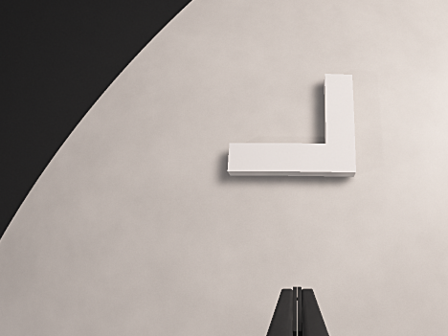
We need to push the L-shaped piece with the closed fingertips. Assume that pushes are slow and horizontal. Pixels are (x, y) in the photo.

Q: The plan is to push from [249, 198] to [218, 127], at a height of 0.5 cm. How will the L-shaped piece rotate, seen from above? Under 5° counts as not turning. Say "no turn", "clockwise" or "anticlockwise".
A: clockwise
